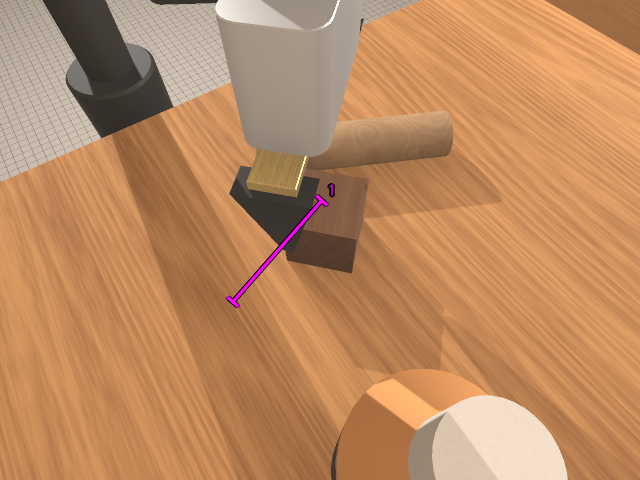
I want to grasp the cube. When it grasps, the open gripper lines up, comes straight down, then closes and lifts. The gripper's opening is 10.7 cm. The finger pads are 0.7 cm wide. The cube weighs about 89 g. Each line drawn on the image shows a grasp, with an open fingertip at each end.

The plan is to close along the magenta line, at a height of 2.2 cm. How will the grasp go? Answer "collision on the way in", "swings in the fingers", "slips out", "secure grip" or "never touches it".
collision on the way in
